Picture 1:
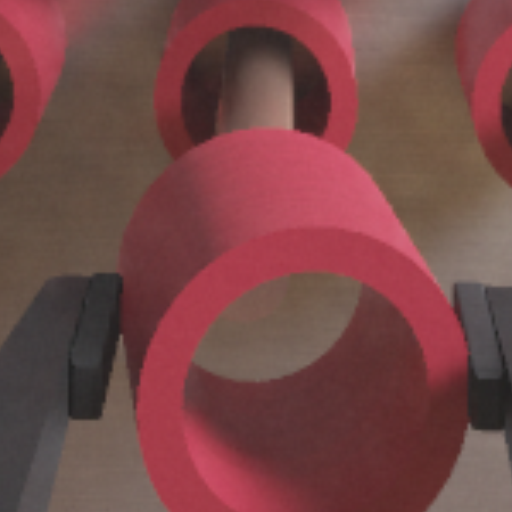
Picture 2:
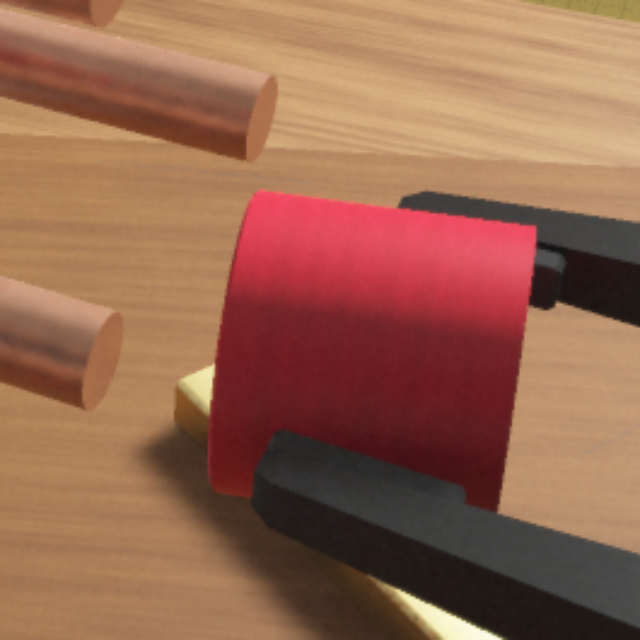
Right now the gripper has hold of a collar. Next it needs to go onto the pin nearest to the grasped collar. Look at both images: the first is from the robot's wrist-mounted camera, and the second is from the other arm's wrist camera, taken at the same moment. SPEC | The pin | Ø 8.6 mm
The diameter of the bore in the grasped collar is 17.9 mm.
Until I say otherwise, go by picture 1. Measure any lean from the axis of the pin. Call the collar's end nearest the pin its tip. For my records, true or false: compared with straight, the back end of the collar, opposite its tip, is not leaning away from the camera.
True

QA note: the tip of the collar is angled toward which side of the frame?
Left

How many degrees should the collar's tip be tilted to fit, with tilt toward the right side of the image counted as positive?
10°

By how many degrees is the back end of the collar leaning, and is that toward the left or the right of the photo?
10°, toward the right.

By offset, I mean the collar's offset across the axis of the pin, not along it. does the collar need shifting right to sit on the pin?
no

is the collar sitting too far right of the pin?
yes

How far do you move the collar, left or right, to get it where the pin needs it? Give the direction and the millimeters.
1.5 mm left

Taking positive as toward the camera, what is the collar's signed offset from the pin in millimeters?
+5.0 mm

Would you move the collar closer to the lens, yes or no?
No

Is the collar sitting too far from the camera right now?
No
